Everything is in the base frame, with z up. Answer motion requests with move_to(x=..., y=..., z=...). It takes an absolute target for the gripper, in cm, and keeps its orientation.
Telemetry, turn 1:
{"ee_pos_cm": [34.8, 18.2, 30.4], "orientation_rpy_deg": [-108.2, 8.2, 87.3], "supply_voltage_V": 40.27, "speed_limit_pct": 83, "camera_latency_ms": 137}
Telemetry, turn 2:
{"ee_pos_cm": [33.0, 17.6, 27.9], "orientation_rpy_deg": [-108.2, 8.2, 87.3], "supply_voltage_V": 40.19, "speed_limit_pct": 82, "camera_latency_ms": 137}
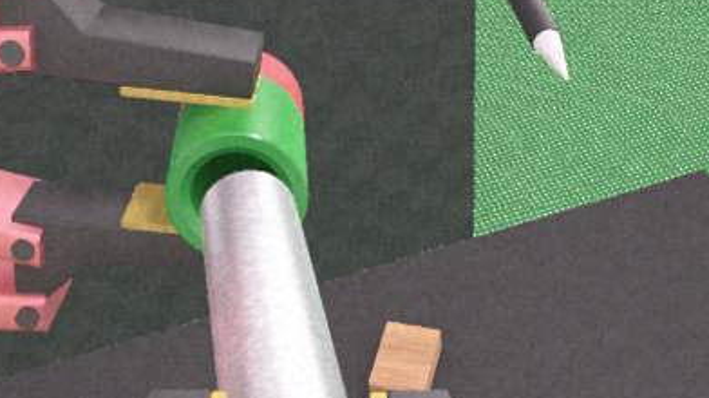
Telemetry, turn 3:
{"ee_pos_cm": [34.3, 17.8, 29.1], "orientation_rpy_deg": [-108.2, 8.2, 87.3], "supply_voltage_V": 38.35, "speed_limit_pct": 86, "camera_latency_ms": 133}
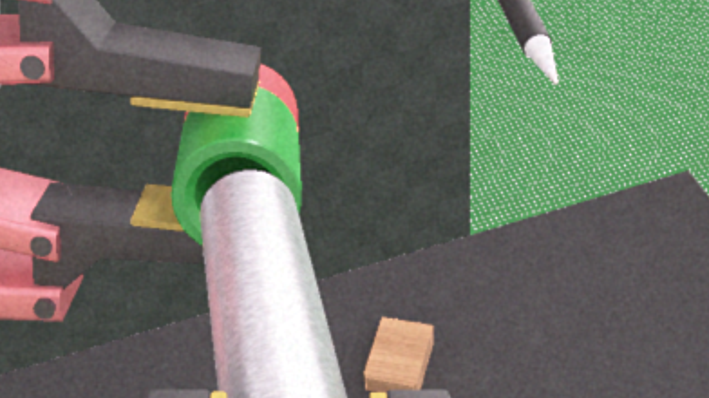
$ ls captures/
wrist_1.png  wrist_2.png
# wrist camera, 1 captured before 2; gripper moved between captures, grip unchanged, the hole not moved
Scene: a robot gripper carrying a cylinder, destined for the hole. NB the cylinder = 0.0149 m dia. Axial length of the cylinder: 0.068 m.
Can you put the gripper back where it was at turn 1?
move_to(x=34.8, y=18.2, z=30.4)
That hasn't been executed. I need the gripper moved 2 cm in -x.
move_to(x=32.3, y=17.8, z=29.1)
